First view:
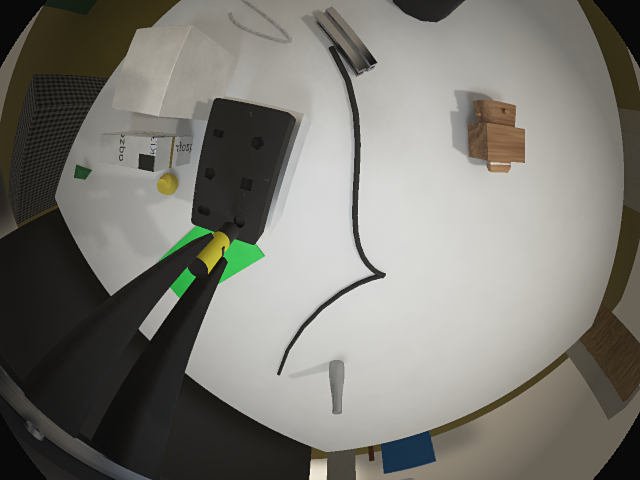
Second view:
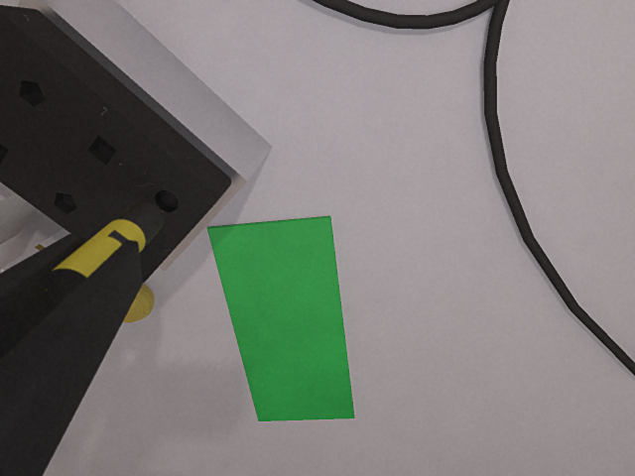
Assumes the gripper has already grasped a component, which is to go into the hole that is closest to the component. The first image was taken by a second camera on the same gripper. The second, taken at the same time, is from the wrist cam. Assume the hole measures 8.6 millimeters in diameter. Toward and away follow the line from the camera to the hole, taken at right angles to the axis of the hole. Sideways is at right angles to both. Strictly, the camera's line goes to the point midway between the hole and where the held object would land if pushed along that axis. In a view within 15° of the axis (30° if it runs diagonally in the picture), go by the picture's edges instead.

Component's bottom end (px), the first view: (232, 227)
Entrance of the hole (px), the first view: (238, 222)
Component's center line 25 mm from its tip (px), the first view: (217, 244)
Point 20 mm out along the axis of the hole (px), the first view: (227, 232)
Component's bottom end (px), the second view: (152, 212)
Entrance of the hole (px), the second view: (166, 202)
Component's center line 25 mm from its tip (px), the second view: (119, 243)
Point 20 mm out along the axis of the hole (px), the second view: (142, 222)
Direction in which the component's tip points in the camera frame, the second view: [0.03, -0.44, 0.90]
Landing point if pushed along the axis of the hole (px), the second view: (165, 200)
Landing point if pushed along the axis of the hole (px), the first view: (238, 221)
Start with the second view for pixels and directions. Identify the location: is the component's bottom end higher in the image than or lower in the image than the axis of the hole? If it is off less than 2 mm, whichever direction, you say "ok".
ok
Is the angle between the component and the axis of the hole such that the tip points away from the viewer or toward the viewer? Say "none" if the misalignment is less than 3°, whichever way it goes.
none
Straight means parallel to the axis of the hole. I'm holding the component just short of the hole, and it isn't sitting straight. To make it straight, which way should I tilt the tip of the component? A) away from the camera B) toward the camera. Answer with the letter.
B
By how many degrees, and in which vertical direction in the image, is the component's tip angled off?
2° up
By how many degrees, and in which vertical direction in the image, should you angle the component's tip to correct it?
2° down
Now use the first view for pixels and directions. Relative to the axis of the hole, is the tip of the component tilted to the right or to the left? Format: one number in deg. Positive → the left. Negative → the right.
1
